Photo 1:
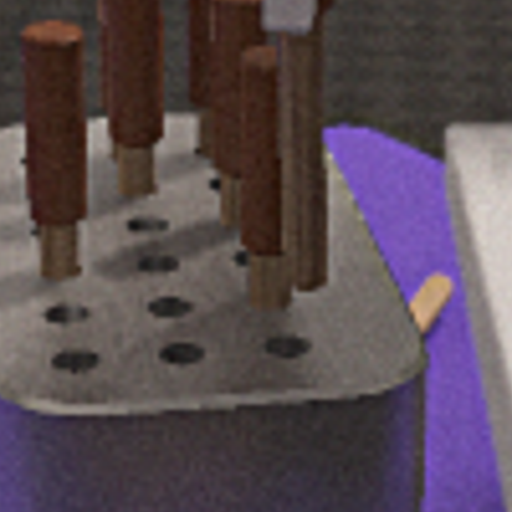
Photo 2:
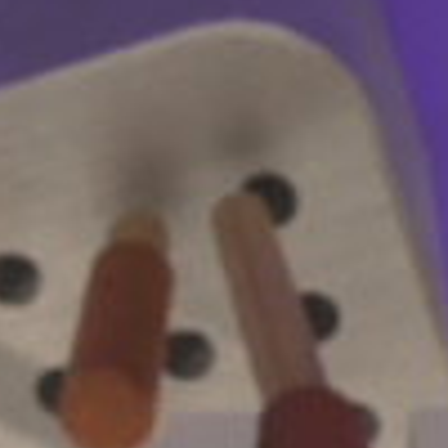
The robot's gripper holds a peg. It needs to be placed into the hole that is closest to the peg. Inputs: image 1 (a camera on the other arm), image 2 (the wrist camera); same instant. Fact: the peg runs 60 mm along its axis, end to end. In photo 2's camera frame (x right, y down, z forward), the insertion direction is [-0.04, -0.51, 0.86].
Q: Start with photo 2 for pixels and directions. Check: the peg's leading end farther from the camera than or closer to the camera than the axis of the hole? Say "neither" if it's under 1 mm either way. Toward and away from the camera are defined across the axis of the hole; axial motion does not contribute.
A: closer
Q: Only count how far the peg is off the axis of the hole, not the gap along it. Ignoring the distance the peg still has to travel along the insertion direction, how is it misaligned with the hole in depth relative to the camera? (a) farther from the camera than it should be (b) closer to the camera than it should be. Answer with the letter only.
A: b
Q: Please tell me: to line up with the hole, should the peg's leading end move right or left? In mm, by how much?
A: right, 2 mm
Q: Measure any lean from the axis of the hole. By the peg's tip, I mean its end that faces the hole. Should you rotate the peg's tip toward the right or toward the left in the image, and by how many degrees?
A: Toward the right, 9.1°
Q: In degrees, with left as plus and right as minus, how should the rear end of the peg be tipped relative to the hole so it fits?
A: +9.1°
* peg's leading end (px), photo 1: [305, 279]
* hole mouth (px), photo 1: [287, 346]
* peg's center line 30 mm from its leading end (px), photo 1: [301, 52]
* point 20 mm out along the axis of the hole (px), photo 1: [289, 189]
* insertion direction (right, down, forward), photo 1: [-0.01, 0.92, 0.38]
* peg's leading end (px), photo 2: [239, 219]
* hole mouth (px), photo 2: [267, 201]
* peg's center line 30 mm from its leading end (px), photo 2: [293, 388]
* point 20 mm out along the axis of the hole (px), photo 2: [263, 299]
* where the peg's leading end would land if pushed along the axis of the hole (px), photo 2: [242, 183]
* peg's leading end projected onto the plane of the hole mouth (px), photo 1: [304, 339]
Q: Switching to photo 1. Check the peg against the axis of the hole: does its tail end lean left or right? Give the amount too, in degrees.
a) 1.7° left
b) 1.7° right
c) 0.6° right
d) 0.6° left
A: a
